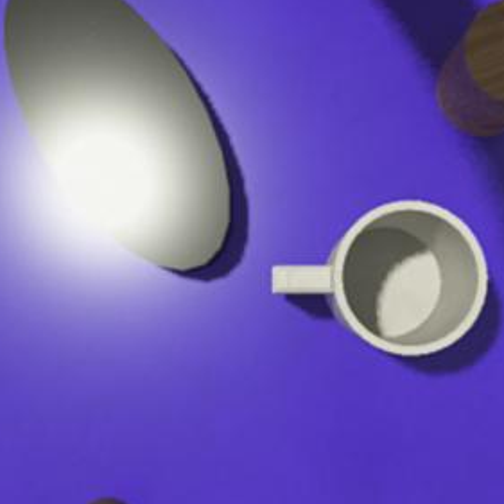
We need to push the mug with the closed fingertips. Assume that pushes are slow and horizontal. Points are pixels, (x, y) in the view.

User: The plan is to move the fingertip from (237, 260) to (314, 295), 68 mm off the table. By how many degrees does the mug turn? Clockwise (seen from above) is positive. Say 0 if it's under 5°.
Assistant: -13
